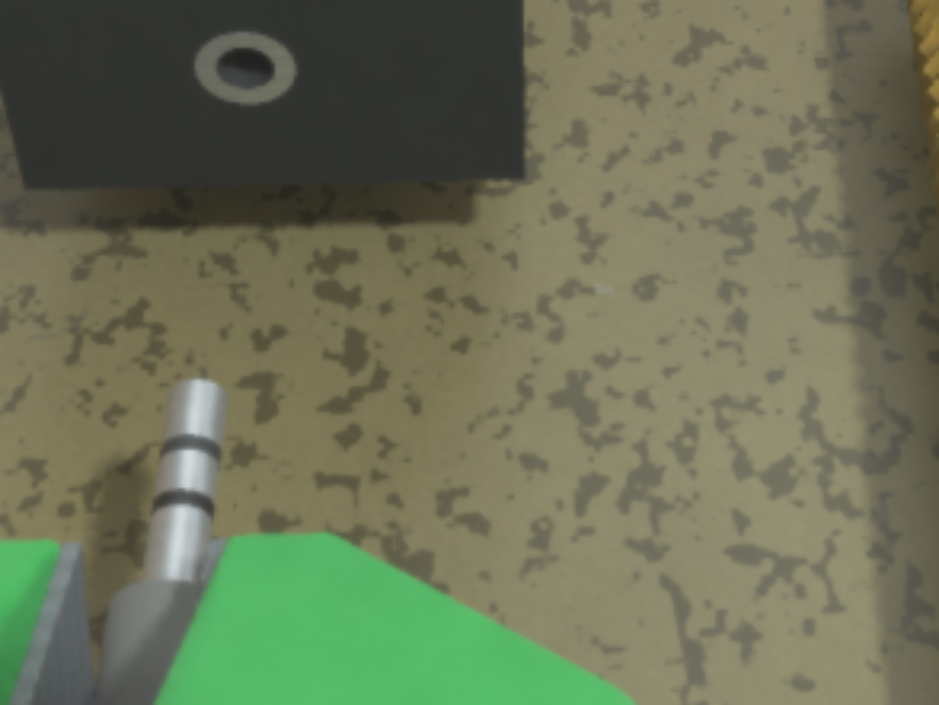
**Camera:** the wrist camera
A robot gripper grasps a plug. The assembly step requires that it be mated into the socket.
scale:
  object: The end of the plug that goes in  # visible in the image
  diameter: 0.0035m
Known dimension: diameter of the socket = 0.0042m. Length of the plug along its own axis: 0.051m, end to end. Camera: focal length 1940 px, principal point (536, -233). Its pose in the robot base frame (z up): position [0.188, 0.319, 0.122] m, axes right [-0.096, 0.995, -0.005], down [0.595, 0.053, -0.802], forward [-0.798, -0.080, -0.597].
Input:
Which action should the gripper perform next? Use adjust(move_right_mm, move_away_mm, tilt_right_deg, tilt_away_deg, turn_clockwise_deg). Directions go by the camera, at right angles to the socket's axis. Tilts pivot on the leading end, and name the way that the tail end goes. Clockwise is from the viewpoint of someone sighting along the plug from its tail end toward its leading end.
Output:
adjust(0.1, 0.0, 0, 0, 0)
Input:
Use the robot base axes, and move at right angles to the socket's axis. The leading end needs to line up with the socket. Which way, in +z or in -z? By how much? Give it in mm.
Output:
0.0 mm
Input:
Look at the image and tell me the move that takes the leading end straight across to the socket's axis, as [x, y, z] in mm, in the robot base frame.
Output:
[0.0, 0.1, 0.0]
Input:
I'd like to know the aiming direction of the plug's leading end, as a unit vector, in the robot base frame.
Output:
[-0.99, -0.12, 0.00]
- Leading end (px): (199, 390)
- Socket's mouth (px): (245, 68)
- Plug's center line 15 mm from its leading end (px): (166, 629)
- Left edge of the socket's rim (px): (215, 64)
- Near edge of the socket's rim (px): (248, 47)
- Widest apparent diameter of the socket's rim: 60 px
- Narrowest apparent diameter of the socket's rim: 42 px
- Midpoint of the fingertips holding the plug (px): (155, 669)
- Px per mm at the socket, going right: 14.2
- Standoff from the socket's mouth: 26.7 mm
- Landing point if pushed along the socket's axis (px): (243, 68)
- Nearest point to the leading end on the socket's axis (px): (202, 390)
